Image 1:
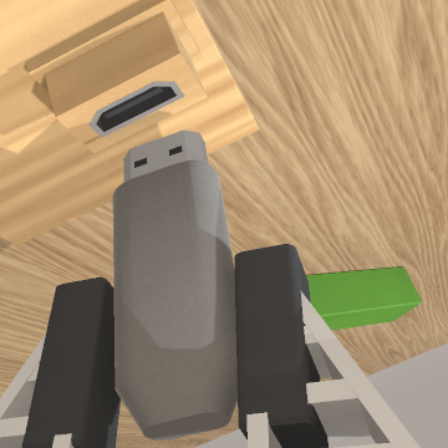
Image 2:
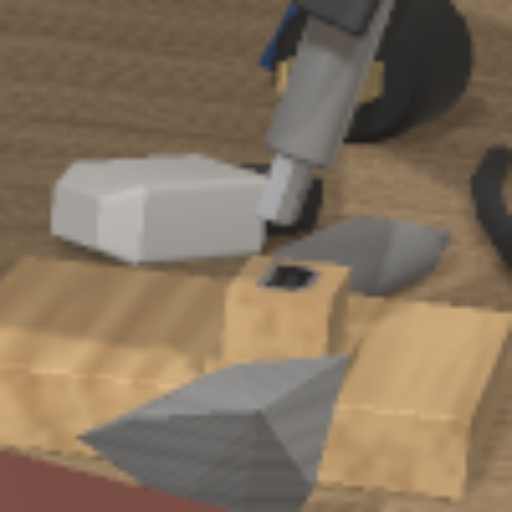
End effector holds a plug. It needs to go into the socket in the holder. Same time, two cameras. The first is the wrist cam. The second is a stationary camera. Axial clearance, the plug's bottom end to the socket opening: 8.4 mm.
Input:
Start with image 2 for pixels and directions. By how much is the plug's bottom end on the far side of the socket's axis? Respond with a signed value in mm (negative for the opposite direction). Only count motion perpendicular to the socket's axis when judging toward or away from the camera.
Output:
-1.5

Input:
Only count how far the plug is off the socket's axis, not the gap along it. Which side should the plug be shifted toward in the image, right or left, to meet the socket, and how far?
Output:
Right, 2.6 mm

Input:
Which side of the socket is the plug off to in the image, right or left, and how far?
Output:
Left, 2.6 mm

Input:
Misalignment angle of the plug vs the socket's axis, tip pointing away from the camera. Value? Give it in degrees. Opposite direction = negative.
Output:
-6

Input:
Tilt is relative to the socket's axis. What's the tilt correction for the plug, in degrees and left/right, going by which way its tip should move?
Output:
15° right

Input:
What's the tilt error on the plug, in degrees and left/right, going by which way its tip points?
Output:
15° left
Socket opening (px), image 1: (134, 106)
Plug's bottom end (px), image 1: (161, 146)
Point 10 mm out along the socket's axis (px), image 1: (149, 152)
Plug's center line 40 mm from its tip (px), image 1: (181, 372)
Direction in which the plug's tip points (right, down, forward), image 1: [-0.08, -0.73, 0.68]
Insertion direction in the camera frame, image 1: [-0.29, -0.80, 0.53]
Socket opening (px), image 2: (290, 277)
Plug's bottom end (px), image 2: (276, 218)
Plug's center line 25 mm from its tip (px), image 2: (338, 46)
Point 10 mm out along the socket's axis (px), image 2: (296, 206)
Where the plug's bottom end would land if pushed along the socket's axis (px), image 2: (271, 278)
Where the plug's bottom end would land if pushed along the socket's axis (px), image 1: (148, 109)

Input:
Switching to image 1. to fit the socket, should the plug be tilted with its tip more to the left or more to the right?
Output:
left

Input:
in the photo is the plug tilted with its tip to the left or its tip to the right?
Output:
right
